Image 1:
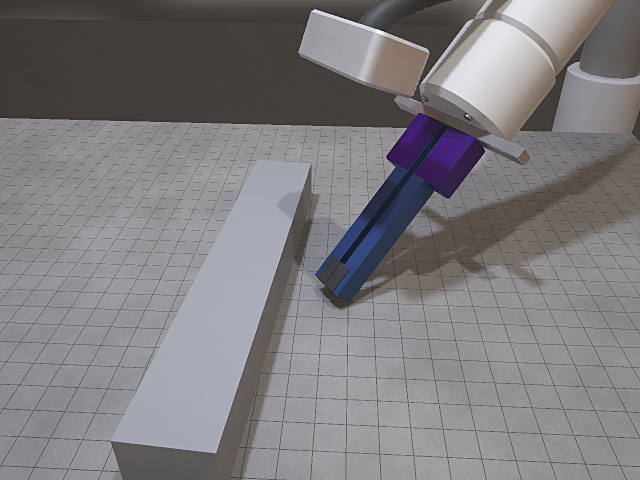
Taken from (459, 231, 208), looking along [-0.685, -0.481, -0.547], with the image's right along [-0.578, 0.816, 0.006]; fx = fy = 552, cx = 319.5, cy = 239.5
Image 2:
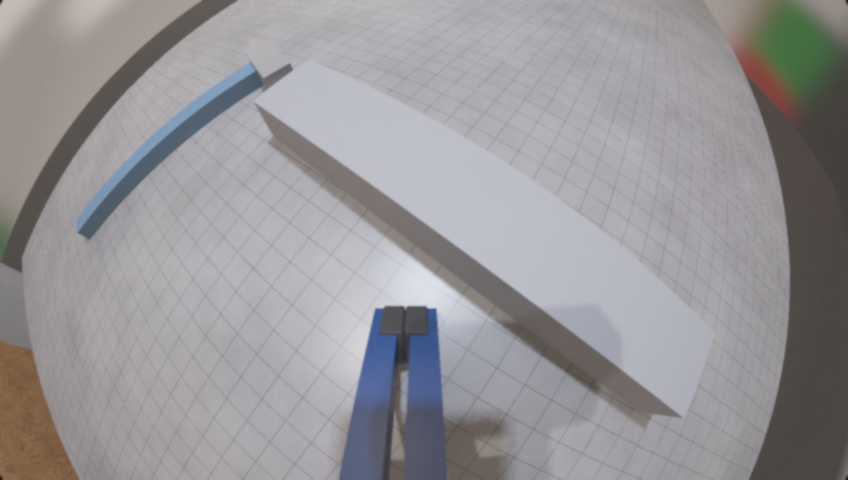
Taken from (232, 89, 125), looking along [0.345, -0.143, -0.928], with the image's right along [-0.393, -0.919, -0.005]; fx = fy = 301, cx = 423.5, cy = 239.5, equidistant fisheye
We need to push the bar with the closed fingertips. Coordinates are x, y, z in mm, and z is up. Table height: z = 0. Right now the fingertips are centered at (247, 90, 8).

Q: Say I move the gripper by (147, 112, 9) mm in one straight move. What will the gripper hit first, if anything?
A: Nothing

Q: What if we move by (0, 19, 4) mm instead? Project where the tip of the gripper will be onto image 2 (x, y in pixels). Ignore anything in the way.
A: (360, 338)

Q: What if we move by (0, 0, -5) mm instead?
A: (407, 322)
